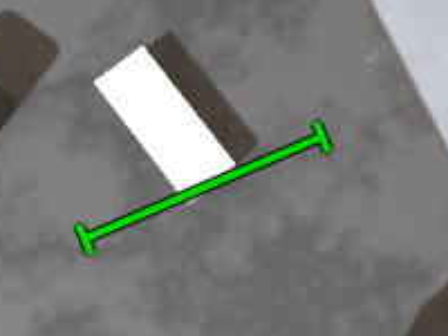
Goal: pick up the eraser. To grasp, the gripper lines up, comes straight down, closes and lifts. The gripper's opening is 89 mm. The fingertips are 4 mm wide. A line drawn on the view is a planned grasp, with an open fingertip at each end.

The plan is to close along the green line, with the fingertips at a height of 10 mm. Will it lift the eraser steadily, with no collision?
No.
